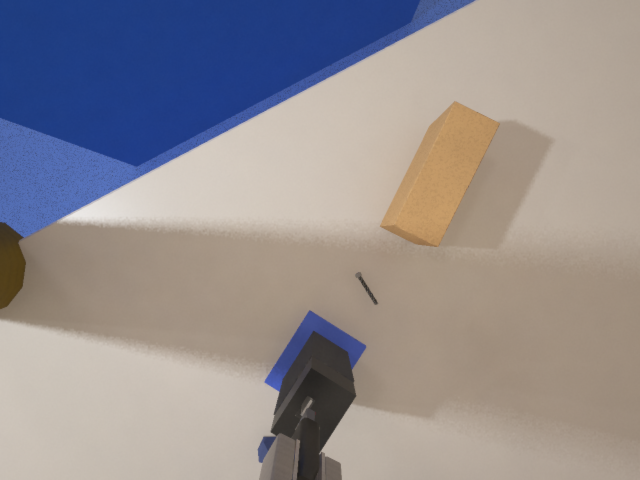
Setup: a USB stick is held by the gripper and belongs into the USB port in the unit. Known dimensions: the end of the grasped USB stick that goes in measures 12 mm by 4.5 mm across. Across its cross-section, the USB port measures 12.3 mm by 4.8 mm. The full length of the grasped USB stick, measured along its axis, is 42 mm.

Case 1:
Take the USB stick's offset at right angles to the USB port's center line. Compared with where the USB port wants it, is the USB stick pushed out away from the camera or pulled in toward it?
Pushed out
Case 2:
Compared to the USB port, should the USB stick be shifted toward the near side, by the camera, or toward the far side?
Toward the near side, 2.0 mm.
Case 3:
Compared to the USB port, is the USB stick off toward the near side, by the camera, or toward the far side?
Toward the far side, 2.0 mm.
